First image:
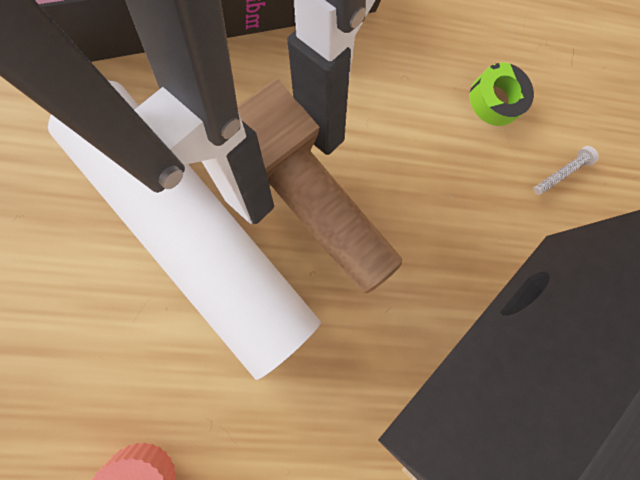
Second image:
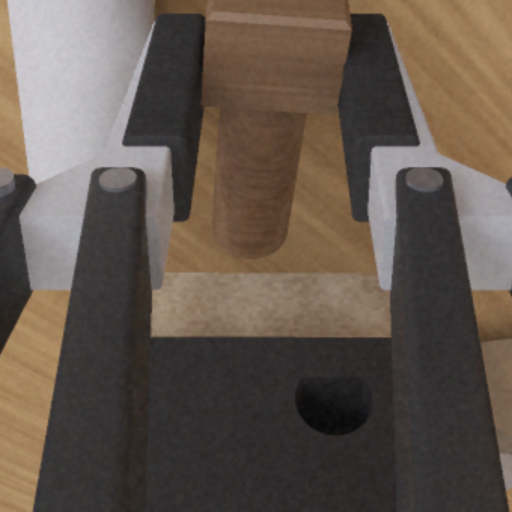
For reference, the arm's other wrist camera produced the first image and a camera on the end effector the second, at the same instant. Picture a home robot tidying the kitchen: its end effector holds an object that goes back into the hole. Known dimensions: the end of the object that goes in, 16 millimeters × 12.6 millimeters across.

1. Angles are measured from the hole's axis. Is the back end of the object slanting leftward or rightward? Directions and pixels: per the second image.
It slants rightward.
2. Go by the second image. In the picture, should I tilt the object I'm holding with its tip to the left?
No
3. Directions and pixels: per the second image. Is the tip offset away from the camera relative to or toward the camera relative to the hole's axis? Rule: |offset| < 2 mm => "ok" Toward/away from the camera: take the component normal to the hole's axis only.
away
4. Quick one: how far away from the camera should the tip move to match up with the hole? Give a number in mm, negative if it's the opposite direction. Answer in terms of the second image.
-22.1
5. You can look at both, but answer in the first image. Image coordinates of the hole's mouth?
[524, 293]
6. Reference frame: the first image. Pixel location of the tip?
[384, 278]
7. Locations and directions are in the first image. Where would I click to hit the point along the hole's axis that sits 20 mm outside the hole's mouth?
[470, 240]
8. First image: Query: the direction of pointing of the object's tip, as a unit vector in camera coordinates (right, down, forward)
[0.65, 0.76, -0.02]
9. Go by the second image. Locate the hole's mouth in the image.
[333, 398]
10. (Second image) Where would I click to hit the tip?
[249, 230]
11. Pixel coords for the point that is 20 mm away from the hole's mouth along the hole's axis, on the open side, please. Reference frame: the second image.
[338, 345]
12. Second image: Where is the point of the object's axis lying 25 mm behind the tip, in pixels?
[258, 148]
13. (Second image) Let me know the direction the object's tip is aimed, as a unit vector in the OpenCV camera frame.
[-0.09, 0.75, 0.65]
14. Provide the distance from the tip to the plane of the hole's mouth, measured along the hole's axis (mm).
26.6
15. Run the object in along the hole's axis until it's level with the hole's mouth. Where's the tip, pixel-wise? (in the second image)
[250, 303]
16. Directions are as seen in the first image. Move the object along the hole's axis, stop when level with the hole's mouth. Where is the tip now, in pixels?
[446, 340]
